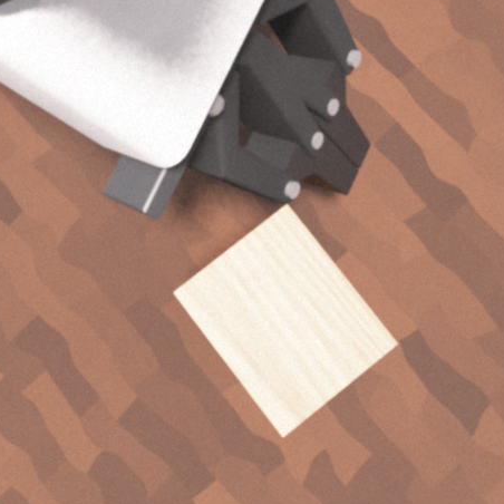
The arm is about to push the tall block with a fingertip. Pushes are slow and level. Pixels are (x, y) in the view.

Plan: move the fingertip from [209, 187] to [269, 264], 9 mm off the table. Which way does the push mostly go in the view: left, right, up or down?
down

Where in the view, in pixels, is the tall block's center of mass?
[264, 306]

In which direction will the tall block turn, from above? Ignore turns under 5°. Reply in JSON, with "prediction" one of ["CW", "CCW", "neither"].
{"prediction": "CW"}
